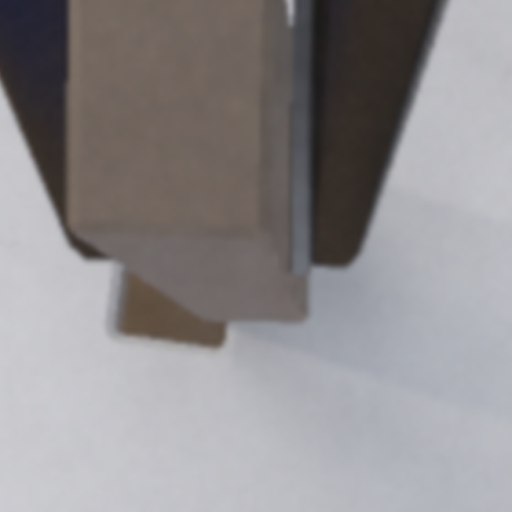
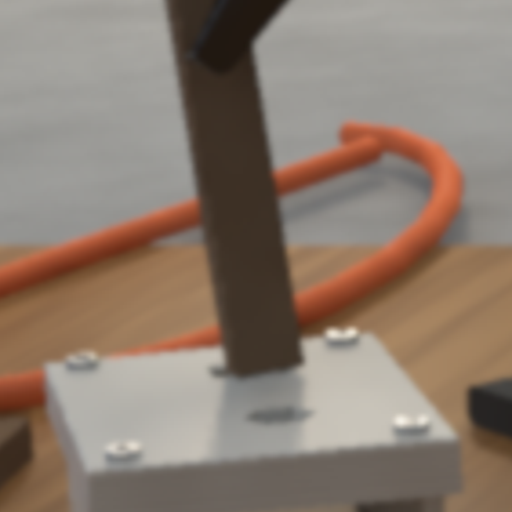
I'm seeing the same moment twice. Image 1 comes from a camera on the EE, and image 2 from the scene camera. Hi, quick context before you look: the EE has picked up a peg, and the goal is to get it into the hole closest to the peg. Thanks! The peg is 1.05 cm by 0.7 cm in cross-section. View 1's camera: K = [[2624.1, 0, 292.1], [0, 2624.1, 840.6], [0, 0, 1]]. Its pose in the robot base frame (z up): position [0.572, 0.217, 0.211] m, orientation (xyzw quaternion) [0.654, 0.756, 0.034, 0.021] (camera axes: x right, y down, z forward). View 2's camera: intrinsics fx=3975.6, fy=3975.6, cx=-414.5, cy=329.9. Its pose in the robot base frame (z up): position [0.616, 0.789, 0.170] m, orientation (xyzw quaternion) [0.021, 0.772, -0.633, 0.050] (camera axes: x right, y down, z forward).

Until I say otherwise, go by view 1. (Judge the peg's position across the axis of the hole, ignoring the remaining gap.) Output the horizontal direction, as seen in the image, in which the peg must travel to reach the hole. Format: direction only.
left

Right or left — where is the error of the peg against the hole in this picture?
Right

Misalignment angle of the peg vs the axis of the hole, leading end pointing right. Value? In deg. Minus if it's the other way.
2

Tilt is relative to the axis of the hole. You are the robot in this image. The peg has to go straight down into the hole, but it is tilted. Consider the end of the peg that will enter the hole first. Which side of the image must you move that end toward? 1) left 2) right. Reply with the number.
1

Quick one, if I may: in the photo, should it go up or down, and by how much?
Down, 1 mm

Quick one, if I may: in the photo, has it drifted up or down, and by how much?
Up, 1 mm

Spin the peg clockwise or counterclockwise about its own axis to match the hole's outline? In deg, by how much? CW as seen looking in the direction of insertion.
clockwise, 7 degrees

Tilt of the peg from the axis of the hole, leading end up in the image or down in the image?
up

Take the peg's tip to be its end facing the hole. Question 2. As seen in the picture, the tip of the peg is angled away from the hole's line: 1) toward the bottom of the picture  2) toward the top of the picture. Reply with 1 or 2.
2
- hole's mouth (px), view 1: [180, 257]
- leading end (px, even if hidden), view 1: [256, 238]
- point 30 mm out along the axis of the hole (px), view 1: [162, 175]
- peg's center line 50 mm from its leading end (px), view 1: [216, 163]
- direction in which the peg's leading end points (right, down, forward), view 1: [0.02, -0.16, 0.99]
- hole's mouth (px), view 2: [249, 368]
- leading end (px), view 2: [265, 369]
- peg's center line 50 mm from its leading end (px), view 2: [211, 36]
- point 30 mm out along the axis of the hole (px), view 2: [235, 169]
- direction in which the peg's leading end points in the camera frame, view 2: [0.19, 0.97, 0.17]
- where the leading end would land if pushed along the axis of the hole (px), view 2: [266, 373]
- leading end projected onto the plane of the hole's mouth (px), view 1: [256, 240]

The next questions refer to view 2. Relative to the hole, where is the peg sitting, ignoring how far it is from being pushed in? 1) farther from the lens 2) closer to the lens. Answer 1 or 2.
2

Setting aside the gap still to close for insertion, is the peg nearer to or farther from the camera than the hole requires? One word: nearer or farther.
nearer
